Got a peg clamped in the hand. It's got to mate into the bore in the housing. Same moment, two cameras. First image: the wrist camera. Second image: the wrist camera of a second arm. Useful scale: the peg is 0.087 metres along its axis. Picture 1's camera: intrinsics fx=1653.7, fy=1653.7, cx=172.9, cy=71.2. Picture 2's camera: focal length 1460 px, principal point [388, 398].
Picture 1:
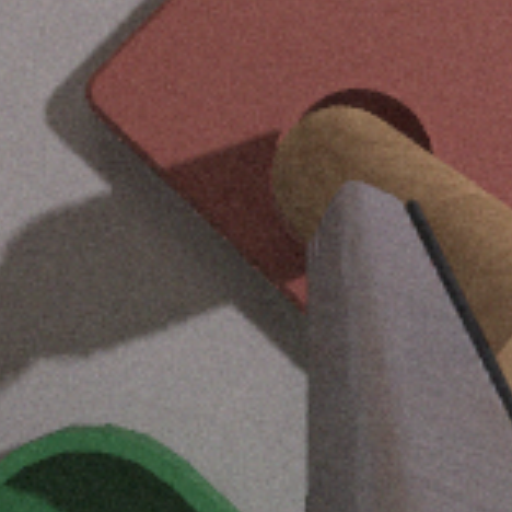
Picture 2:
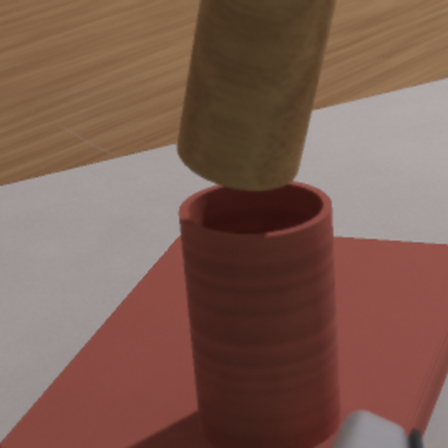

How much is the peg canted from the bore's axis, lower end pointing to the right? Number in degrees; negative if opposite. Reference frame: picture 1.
-7

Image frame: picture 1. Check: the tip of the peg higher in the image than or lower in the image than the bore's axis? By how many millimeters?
2.3 mm lower

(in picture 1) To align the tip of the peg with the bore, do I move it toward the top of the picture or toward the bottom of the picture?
Up

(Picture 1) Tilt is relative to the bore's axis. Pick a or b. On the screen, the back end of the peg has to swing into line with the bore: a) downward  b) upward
b

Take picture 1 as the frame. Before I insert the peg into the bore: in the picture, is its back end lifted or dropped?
Dropped
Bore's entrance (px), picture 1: [359, 161]
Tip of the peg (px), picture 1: [339, 173]
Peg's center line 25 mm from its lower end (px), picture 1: [386, 217]
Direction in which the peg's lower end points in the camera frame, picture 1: [-0.09, -0.12, 0.99]
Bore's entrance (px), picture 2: [255, 206]
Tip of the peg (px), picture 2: [238, 156]
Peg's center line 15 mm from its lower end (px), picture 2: [258, 51]
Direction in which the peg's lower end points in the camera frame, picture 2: [-0.23, 0.75, 0.62]
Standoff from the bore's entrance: 8.5 mm
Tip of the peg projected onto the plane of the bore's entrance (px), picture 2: [242, 217]
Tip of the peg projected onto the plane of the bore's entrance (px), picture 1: [334, 179]

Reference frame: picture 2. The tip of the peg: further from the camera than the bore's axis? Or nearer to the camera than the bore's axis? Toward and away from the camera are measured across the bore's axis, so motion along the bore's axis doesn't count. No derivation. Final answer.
Nearer

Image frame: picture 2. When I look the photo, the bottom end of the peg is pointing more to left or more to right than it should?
left

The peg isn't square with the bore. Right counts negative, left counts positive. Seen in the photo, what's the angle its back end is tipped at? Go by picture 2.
-13°
